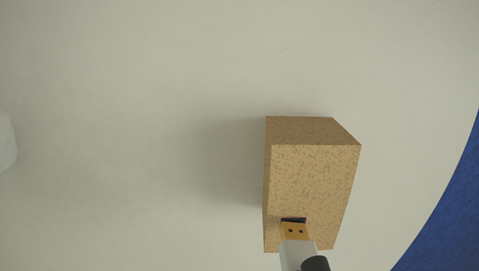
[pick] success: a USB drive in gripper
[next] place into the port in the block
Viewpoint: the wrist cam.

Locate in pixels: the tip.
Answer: (291, 225)
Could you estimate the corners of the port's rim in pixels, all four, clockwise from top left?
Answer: (280, 217), (306, 217), (305, 224), (279, 225)
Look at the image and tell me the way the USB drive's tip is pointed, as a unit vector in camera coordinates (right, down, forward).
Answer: [-0.01, -0.43, 0.90]
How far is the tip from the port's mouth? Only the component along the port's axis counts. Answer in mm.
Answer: 3.5 mm
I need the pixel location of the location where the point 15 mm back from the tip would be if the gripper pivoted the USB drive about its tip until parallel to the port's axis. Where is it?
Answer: (296, 248)
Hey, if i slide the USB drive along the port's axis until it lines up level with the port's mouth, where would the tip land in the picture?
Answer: (290, 220)
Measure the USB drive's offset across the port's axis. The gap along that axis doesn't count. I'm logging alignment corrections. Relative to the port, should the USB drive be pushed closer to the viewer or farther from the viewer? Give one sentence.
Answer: It should be pushed farther from the viewer.
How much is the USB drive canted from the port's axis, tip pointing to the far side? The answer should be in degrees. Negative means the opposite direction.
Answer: -5.1
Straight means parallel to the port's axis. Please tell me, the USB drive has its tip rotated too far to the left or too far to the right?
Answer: Too far to the left.
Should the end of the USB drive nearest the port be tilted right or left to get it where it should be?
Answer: right
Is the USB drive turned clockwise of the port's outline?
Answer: Yes.
